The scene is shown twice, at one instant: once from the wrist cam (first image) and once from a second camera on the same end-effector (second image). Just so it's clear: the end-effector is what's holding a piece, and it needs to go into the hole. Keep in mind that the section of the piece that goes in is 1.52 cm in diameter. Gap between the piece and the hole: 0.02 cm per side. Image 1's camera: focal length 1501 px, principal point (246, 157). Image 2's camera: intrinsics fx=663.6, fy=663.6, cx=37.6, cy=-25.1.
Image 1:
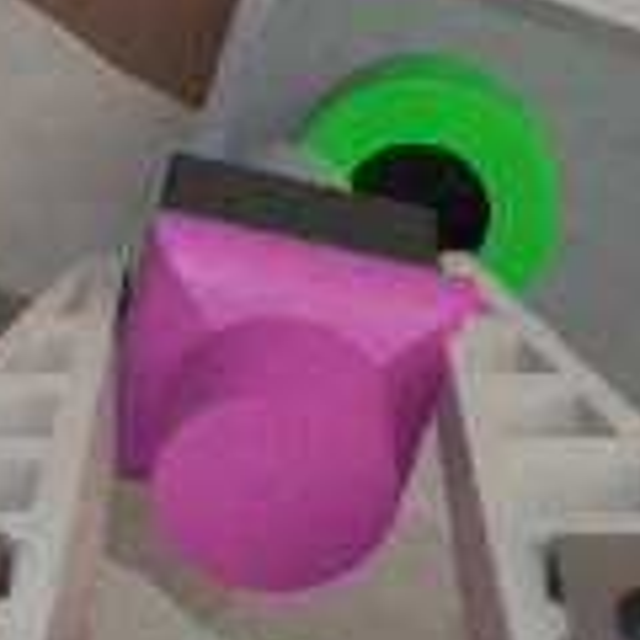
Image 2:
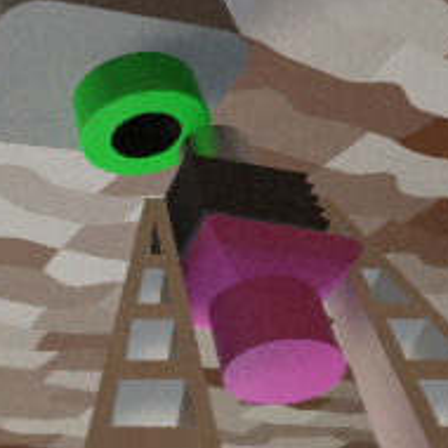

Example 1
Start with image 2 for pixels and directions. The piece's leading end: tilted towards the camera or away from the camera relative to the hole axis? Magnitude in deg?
8 degrees away

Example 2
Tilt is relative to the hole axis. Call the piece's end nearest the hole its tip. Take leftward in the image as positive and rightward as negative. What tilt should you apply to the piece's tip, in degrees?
3°

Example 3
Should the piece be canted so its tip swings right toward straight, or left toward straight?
Left

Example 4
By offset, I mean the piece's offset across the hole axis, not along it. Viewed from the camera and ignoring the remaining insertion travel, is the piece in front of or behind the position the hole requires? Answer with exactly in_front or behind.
behind

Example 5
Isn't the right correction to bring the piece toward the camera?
Yes

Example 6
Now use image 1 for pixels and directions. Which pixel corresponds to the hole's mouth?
(414, 213)

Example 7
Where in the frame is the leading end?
(280, 208)

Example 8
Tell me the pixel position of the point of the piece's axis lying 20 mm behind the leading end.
(278, 312)

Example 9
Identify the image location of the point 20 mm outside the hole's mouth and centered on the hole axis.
(408, 292)

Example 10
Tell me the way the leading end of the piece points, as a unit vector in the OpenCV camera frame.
[0.03, -0.44, 0.90]

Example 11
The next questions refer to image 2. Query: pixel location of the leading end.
(212, 149)

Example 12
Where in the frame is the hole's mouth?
(146, 135)

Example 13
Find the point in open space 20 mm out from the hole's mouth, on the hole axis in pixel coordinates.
(172, 220)

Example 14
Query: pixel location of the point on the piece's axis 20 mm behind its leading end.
(238, 229)

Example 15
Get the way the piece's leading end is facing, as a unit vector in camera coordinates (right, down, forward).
[-0.01, -0.52, 0.85]

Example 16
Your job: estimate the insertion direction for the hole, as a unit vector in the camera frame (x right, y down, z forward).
[-0.12, -0.61, 0.78]

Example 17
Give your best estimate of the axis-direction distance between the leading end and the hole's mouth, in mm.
4.0

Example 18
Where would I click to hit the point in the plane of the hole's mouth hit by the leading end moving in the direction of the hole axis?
(206, 134)

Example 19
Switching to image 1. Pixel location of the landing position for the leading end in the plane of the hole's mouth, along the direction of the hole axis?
(285, 194)
